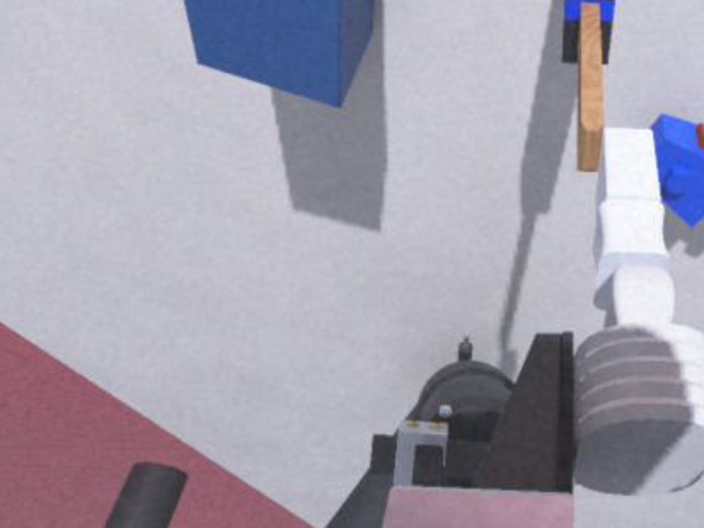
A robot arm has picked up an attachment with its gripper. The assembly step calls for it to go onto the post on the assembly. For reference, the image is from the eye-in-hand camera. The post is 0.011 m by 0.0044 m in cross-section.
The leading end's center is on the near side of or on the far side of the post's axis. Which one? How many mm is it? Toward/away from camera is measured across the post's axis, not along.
near side, 0.5 mm
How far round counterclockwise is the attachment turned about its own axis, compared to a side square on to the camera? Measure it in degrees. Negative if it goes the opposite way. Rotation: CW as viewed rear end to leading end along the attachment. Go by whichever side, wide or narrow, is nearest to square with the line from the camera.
-11.5
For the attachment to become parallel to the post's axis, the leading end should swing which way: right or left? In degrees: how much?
0.0 deg
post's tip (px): (590, 151)
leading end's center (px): (622, 165)
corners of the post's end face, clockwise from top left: (586, 130), (598, 130), (593, 170), (582, 170)
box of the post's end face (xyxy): [582, 130, 598, 170]
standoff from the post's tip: 6.1 mm
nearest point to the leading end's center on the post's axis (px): (590, 170)
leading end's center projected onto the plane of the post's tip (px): (620, 145)
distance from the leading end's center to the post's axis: 6.0 mm
